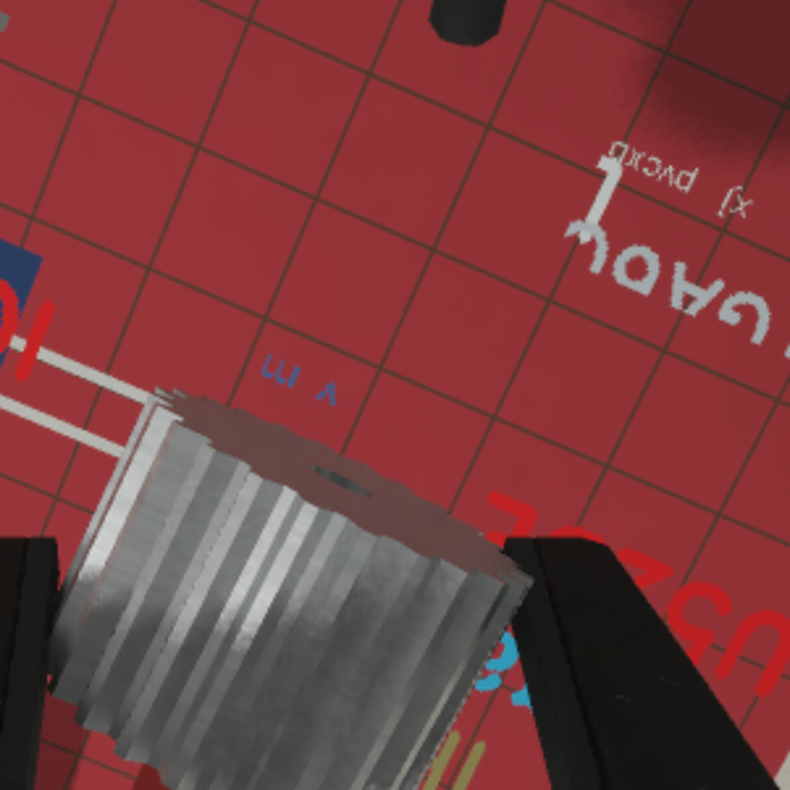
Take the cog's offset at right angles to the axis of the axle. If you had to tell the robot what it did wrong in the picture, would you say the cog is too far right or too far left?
I'd say it's too far left.
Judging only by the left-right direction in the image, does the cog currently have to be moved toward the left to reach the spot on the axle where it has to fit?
No
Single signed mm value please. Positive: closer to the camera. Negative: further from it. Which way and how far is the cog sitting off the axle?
-1.6
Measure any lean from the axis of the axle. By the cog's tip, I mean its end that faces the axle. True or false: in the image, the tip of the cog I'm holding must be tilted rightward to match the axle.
False
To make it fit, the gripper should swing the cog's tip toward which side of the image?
Left
